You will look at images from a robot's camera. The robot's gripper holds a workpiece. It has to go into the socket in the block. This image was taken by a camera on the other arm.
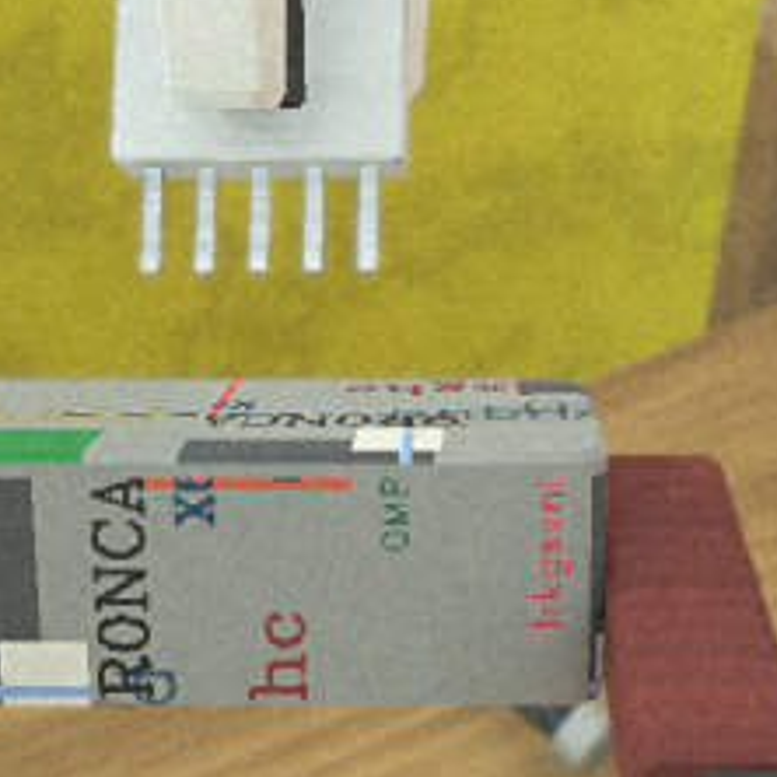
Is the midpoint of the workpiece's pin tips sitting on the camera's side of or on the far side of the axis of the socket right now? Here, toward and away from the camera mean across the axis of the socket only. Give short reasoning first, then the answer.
Leading end at (259,271), socket at (185,412)
Gap along the axis ≈ 9.6 mm
Pushed straight in, it lands at (264,417)
Its miss has a component of 7.4 px towards the camera
Scale that way ≈ 3.4 px/mm
Offset = 7.4 / 3.4 = 2.2 mm
Answer: camera's side

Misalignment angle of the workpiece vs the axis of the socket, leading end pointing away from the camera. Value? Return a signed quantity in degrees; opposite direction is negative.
-20

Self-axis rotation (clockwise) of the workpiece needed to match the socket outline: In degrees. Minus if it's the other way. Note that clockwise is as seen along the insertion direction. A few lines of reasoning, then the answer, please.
Across its leading end, its midline runs from (144,272) to (376,270)
Matched to the socket, that would run from (142,271) to (376,271)
So it's rolled about 3° clockwise
Answer: -3

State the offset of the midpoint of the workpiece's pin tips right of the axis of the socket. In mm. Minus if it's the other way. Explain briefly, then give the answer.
Leading end at (259,271), socket at (185,412)
Gap along the axis ≈ 9.6 mm
Pushed straight in, it lands at (264,417)
Its miss has a component of 78.0 px right
Scale that way ≈ 15.36 px/mm
Offset = 78.0 / 15.36 = 5.1 mm
Answer: 5.1
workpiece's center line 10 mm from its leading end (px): (263,122)
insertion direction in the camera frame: [0.00, 0.98, 0.21]
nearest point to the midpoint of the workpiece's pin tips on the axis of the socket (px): (180,269)
